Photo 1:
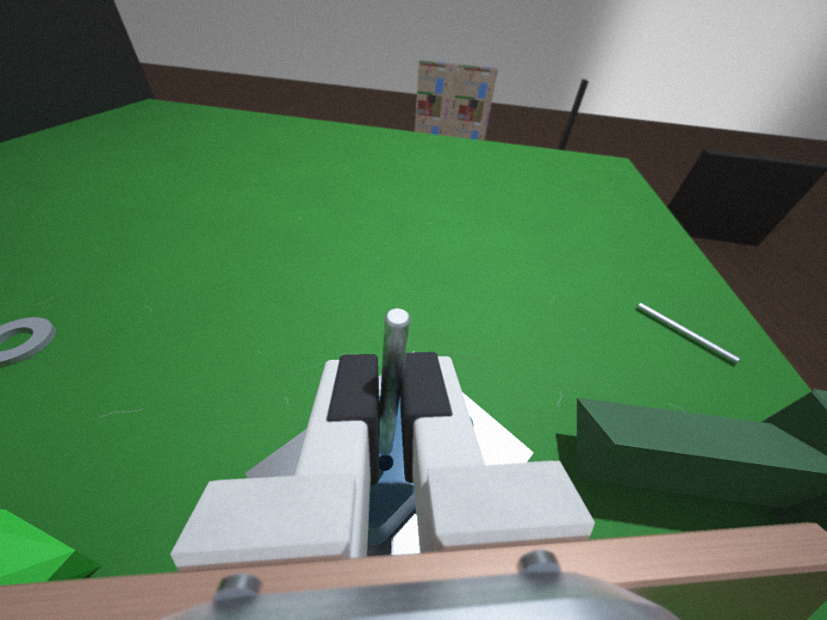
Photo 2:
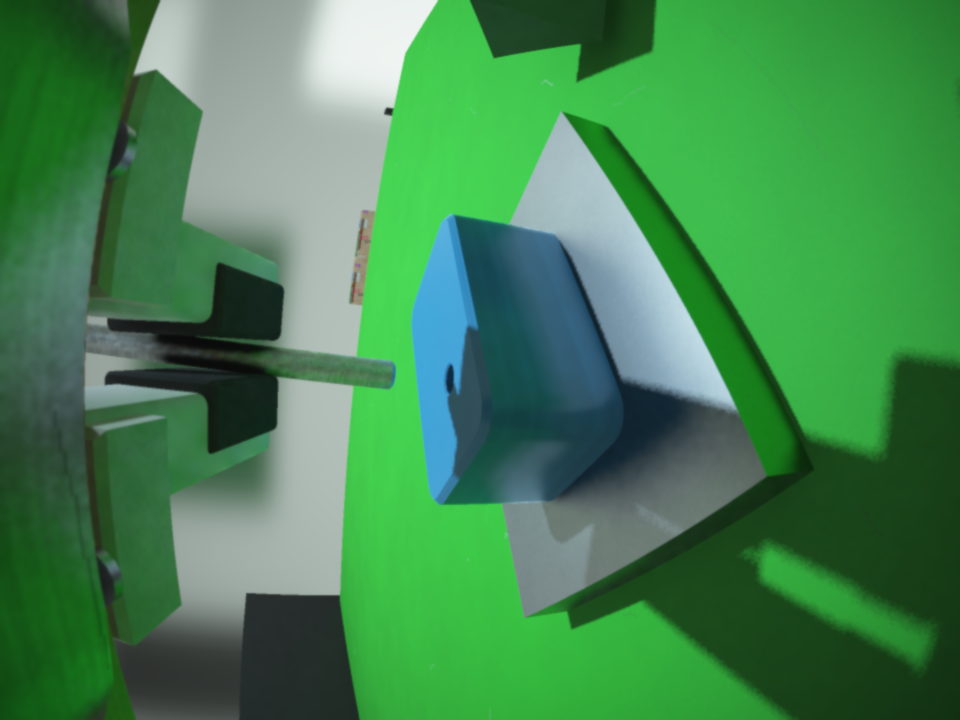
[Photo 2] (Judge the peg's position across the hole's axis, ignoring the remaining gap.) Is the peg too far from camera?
Yes
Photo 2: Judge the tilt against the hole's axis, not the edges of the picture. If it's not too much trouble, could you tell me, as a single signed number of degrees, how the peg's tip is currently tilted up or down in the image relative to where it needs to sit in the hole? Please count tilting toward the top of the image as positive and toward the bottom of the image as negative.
-2°
